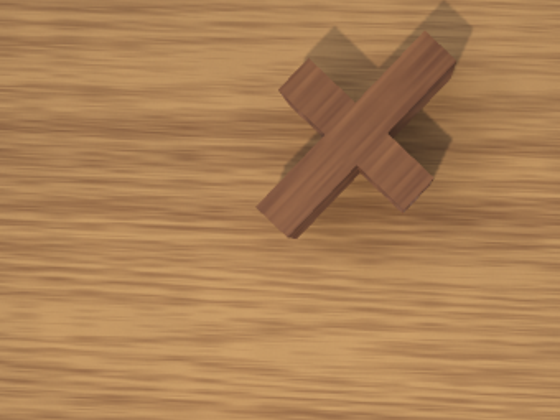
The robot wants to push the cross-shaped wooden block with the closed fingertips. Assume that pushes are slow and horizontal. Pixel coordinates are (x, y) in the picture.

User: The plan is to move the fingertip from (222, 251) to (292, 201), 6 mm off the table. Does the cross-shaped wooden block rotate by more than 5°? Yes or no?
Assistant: No
